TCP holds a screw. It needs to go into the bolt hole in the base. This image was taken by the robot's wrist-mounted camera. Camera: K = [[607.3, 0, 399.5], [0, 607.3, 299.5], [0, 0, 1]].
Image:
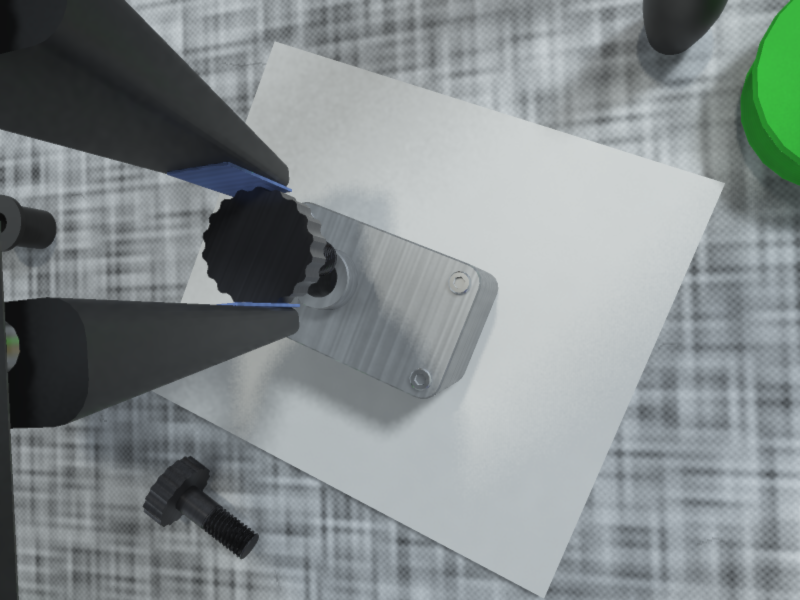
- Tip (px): (319, 258)
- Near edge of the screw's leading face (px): (336, 261)
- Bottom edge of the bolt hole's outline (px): (315, 297)
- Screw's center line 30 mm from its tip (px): (272, 249)
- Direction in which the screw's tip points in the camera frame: [0.20, -0.01, 0.98]
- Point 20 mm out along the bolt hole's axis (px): (284, 273)
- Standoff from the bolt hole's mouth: 5 mm
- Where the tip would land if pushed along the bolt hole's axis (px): (327, 260)
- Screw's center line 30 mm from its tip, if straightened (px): (262, 246)
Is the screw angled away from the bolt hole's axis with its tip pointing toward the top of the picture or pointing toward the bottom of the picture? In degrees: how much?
Up, 0.7 degrees
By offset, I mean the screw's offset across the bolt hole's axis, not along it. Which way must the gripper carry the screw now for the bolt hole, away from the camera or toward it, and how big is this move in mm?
Away from the camera, 2 mm.
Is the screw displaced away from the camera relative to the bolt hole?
No
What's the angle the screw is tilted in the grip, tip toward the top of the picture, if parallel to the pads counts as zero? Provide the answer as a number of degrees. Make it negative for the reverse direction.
+1.8
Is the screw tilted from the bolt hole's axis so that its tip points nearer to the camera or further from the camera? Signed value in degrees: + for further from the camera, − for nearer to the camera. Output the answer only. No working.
+4.6
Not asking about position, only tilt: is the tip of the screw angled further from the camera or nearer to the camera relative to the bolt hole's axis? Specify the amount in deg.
Further, 4.6 degrees
